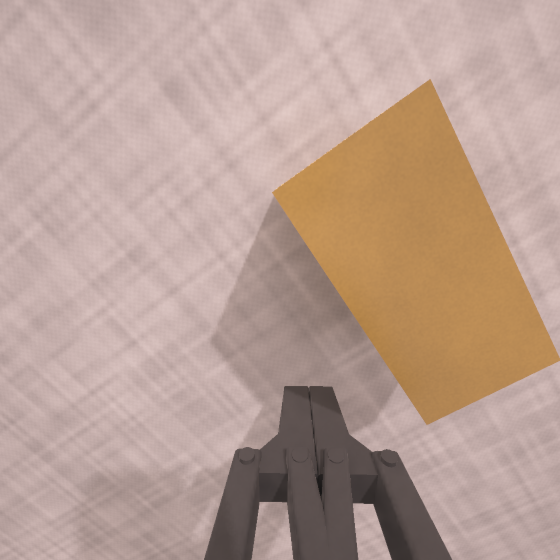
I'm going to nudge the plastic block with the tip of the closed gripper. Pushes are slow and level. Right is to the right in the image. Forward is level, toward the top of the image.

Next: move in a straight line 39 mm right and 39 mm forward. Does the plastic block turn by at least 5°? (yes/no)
yes
